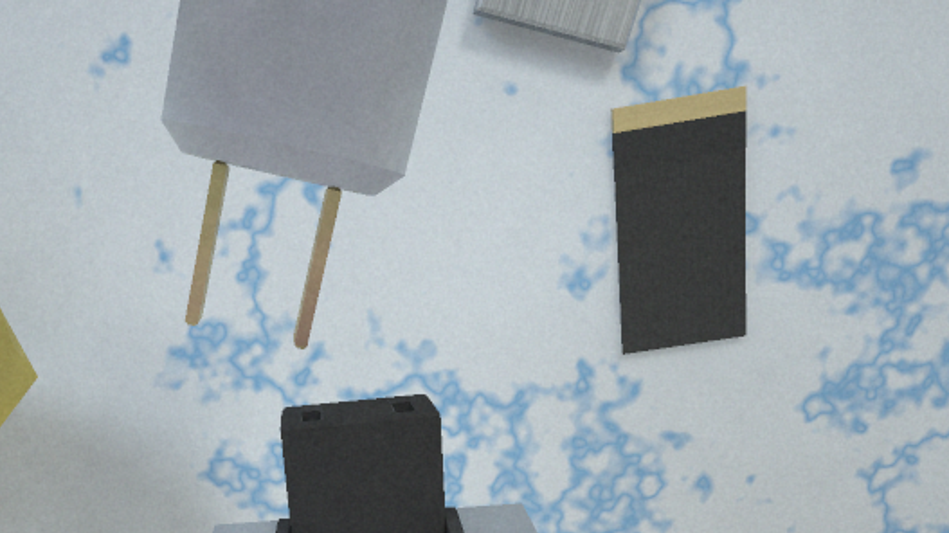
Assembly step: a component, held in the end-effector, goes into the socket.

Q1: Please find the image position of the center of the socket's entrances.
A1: (356, 409)
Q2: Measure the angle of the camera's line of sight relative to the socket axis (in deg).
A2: 77.5°
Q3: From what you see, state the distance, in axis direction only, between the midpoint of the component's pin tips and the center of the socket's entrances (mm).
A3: 13.6 mm
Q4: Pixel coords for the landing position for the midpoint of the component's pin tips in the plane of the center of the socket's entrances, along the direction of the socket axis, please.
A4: (259, 445)
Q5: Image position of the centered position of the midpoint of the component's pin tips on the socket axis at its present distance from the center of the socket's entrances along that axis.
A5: (349, 309)
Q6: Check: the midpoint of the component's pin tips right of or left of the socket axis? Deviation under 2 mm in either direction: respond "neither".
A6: Left
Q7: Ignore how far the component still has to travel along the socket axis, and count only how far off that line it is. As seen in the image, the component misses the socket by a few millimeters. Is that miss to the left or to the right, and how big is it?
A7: To the left, 13.0 mm
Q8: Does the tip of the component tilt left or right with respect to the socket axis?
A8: Left
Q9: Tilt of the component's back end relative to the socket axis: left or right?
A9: Right
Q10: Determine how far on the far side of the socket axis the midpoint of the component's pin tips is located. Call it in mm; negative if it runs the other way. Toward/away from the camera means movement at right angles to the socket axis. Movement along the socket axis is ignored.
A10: -14.5
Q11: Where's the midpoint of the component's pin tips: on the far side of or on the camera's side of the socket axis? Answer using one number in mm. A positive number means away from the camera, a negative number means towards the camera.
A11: -14.5
